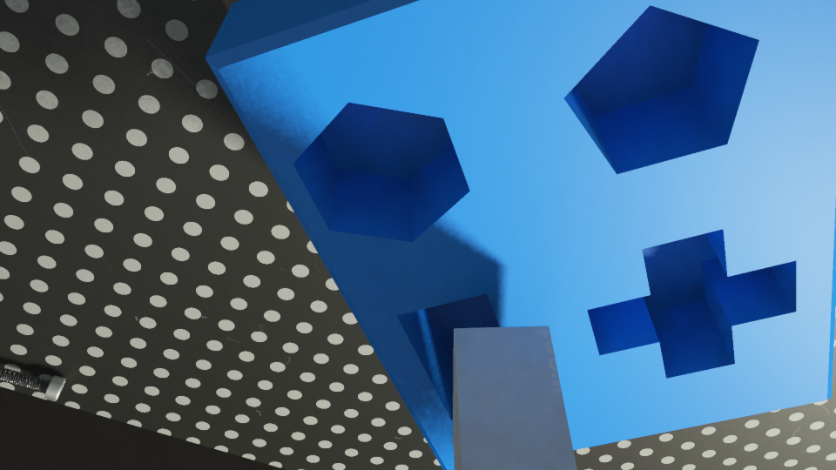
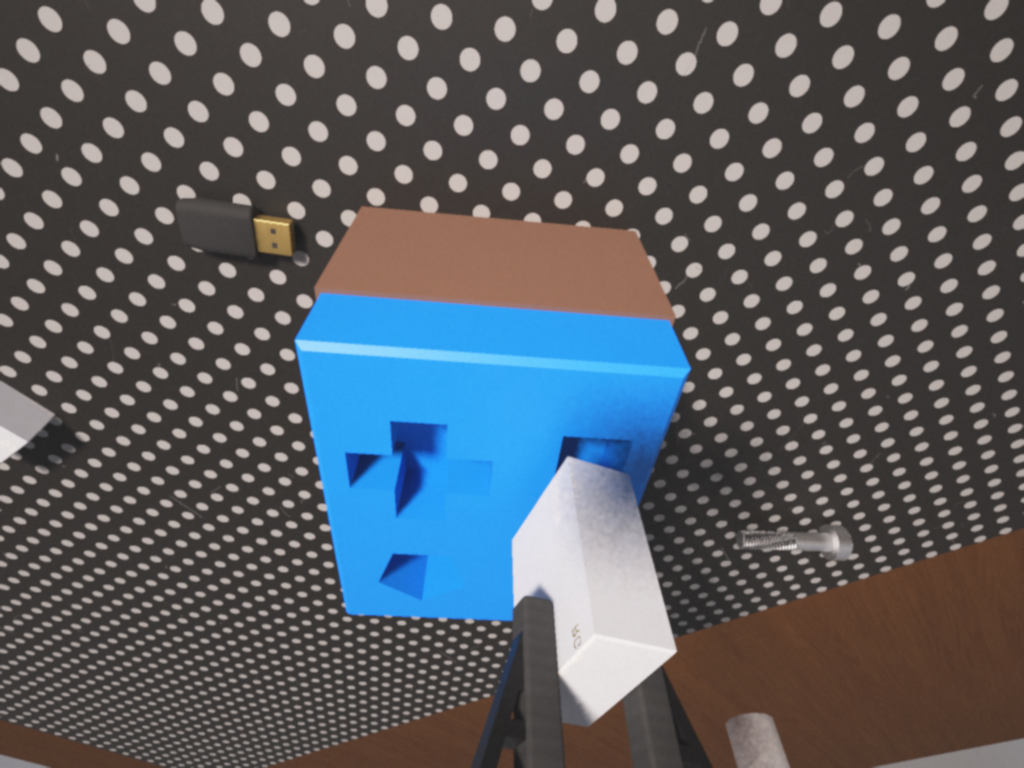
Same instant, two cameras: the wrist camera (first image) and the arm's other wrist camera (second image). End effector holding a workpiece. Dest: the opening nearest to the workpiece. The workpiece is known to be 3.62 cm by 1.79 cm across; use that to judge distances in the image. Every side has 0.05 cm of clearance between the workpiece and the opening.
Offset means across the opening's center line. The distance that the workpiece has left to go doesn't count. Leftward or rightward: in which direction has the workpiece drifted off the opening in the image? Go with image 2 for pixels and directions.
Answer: Leftward
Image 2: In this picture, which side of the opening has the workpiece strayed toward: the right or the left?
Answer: It has strayed toward the left.
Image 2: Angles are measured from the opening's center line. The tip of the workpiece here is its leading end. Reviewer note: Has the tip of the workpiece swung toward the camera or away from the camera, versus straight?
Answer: The tip has swung 2° away from the camera.
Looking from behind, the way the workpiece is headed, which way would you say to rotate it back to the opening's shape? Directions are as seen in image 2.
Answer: Counterclockwise.
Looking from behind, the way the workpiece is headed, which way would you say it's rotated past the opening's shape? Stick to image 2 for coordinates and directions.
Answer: Clockwise.
